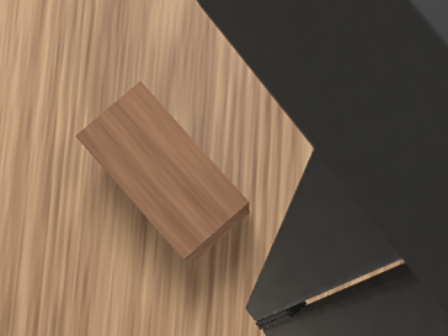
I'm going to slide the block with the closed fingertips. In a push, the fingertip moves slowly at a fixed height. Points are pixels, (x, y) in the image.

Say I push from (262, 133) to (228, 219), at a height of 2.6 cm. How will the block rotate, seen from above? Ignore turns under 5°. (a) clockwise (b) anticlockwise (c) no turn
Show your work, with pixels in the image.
In the image, it goes mostly down.
The center of mass is at (169, 177).
The push's line passes right of the center of mass.
Pushing down, right of the center of mass, turns it clockwise.
Answer: a
